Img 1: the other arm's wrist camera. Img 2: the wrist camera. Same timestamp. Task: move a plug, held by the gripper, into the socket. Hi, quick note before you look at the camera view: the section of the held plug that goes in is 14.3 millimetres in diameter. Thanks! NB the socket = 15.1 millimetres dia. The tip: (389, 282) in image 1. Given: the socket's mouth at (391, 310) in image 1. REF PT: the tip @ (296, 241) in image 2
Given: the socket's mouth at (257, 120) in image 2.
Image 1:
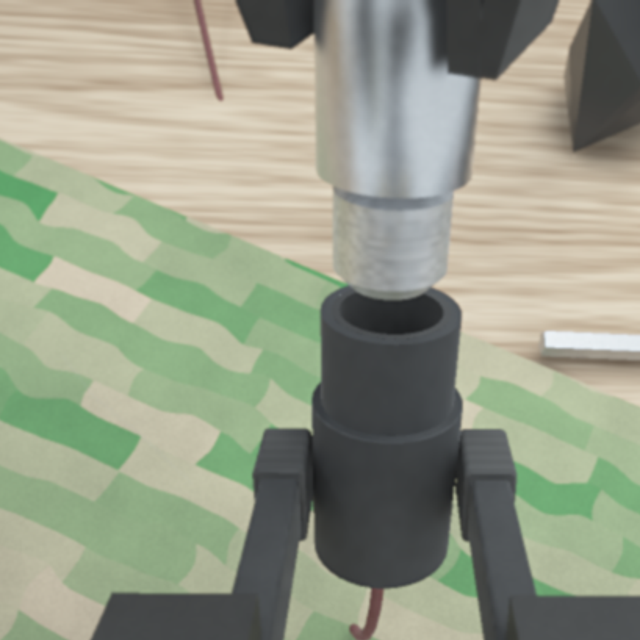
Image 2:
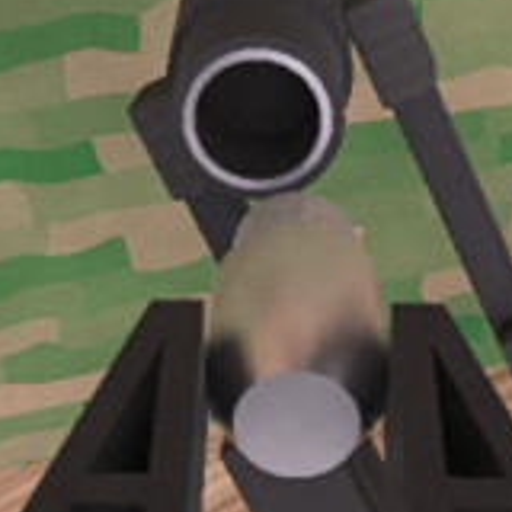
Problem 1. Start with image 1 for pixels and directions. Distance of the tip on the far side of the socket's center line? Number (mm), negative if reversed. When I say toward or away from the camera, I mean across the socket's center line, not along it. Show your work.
Image 1: tip at (389, 282), socket at (391, 310)
Image 2: tip at (296, 241), socket at (257, 120)
Let g be the gap along the axis, d the offset away from image 1's camera, and s the offset to the right in image 1
s ≈ -0.4 mm
In image 1 it looks 3.5 mm out along the axis: 0.9 g + 0.45 d = 3.5
In image 2 it looks 13.4 mm out along the axis: 0.37 g - 0.82 d - 0.44 s = 13.4
Solving: g = 9.8 mm, d = -11.7 mm
Answer: -11.7
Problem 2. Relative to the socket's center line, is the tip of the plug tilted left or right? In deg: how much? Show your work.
Tip at (389, 282)
30 mm back along its center line: (400, 17)
If it were straight, that would be at (400, 17)
The difference has a component of 0.0 px left
At about 9.48 px/mm, that's 0.0 / 9.48 = 0.0 mm
Its rear end leans asin(0.0 / 30) = 0° that way
Answer: 0°
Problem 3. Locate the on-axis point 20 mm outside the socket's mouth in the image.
(397, 170)
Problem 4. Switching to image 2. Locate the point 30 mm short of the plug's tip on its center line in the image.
(296, 377)
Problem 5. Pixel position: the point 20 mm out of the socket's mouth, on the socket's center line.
(253, 191)
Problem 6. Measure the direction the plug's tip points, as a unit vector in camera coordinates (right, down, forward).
[0.00, -0.53, 0.85]
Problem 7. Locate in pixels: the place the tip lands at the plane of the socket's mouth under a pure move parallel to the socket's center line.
(296, 205)
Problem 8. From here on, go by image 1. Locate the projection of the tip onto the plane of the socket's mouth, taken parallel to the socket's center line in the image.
(386, 350)
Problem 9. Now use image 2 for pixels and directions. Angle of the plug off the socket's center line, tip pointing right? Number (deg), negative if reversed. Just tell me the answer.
0
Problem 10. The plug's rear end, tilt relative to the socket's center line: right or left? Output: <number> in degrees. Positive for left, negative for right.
0
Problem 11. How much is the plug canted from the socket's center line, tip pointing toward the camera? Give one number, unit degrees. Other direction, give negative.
0
